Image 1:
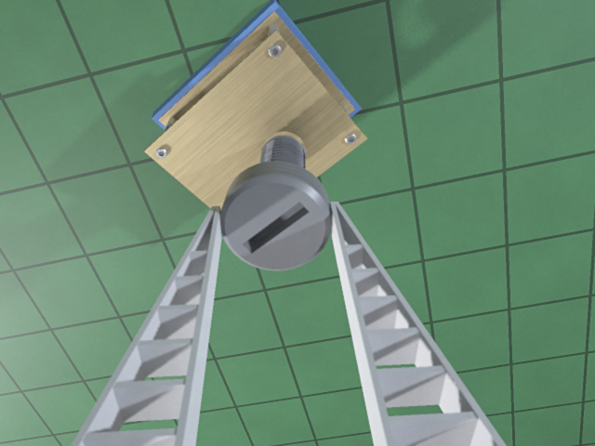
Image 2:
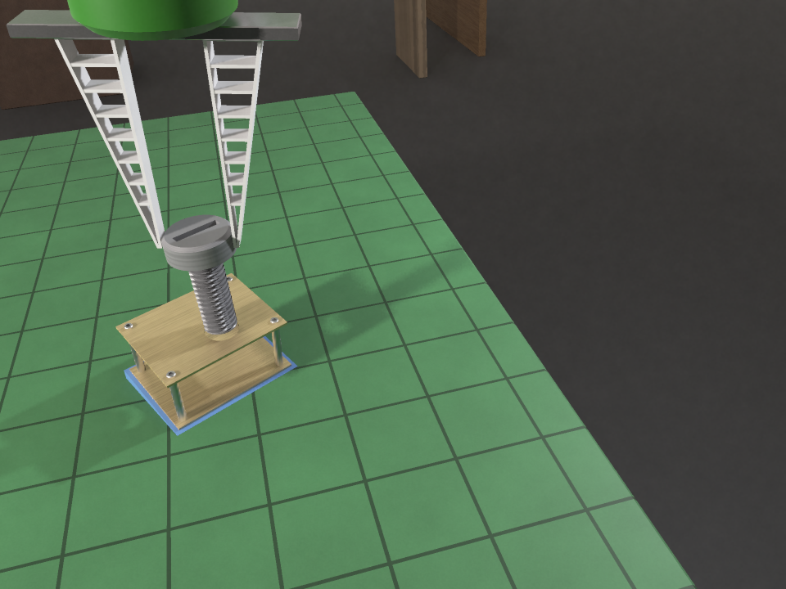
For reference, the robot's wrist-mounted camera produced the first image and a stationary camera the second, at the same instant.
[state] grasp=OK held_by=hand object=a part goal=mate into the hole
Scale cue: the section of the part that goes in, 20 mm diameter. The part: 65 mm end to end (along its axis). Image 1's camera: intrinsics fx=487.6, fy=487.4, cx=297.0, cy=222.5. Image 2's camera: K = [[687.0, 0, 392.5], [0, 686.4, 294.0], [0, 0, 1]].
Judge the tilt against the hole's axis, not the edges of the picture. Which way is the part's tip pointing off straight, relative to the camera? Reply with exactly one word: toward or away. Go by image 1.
away
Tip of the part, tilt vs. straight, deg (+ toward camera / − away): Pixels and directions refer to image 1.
-4.4°
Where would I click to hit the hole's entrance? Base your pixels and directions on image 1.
(283, 152)
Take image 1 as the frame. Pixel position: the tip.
(283, 154)
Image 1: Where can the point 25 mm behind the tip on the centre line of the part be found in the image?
(280, 178)
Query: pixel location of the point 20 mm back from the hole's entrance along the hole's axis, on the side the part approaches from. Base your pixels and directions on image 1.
(285, 173)
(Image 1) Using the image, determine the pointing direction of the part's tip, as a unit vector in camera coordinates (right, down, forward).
[0.02, -0.50, 0.86]
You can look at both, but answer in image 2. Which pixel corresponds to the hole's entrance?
(221, 328)
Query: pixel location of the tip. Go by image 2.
(221, 325)
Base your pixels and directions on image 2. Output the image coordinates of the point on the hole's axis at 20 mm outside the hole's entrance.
(217, 303)
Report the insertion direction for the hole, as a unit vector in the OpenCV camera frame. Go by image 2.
[-0.02, 0.76, 0.64]
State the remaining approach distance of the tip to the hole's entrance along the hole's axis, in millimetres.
2.9 mm
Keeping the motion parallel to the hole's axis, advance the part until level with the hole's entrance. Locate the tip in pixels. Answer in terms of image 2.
(221, 328)
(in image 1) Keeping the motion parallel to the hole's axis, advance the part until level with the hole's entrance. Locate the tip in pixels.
(283, 152)
